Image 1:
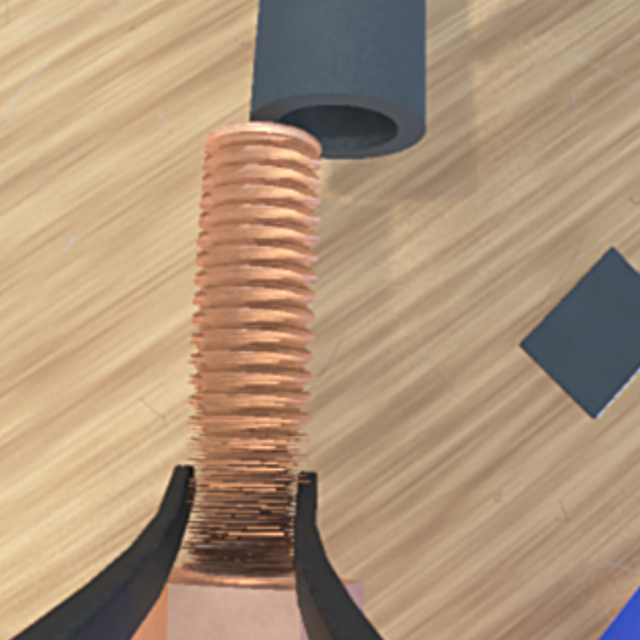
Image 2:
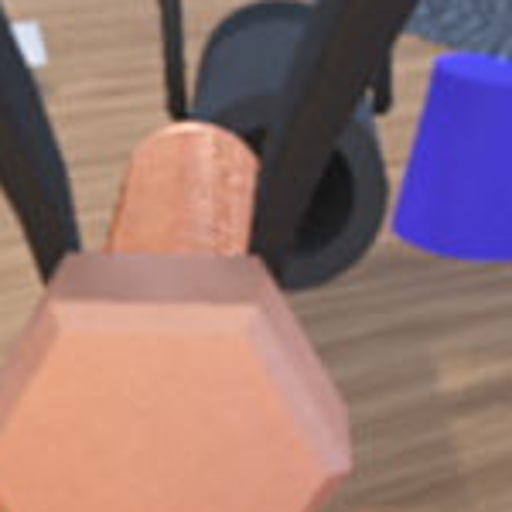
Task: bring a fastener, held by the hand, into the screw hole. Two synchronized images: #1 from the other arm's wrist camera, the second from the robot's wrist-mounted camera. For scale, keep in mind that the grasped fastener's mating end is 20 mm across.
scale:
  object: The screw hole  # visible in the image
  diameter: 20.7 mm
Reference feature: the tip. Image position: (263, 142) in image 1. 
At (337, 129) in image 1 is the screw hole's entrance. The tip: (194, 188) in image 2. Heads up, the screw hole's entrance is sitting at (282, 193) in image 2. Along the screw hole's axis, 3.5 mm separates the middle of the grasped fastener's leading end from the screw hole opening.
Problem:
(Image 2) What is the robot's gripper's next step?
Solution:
Shift the fastener 12.2 mm right and 1.0 mm farther from the camera. Then push it straight in.
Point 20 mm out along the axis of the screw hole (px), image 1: (333, 243)
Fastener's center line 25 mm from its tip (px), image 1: (254, 290)
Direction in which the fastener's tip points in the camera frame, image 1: [0.01, -0.94, 0.35]
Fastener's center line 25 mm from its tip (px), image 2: (185, 248)
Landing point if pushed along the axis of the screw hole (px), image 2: (195, 181)
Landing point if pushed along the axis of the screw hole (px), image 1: (264, 122)
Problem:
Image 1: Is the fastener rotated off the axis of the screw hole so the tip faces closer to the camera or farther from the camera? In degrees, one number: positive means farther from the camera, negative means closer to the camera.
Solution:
0
